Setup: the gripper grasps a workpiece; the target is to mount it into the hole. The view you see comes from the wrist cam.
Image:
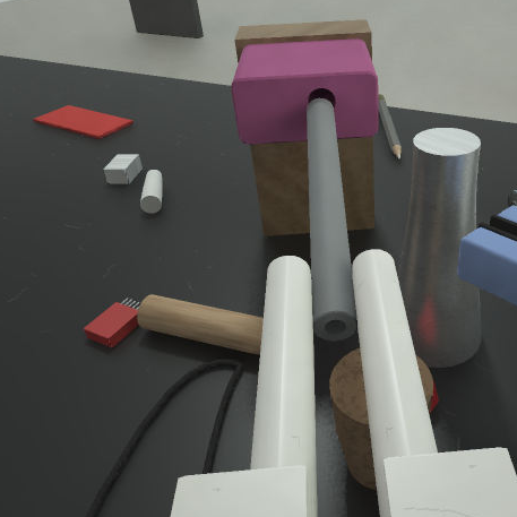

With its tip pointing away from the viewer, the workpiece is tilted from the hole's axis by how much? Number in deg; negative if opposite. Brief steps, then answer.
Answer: Tip at (320, 110)
50 mm back along its center line: (324, 175)
If it were straight, that would be at (323, 163)
The difference has a component of 12.2 px away from the viewer
At about 2.54 px/mm, that's 12.2 / 2.54 = 4.8 mm
Its back end leans asin(4.8 / 50) = 6° that way, so its tip points toward the viewer
Answer: -6
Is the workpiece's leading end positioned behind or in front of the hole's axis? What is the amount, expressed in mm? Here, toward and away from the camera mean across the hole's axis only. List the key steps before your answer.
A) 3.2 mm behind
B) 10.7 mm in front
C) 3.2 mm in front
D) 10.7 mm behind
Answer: Tip at (320, 110), hole at (321, 101)
Gap along the axis ≈ 1.7 mm
Pushed straight in, it lands at (320, 109)
Its miss has a component of 7.2 px away from the viewer
Scale that way ≈ 2.25 px/mm
Offset = 7.2 / 2.25 = 3.2 mm
Answer: A
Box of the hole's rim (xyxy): [307, 88, 335, 115]
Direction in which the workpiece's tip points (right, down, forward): [-0.08, -0.62, 0.78]
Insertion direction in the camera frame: [-0.08, -0.55, 0.83]
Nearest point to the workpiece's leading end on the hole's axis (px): (321, 103)
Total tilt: 6°
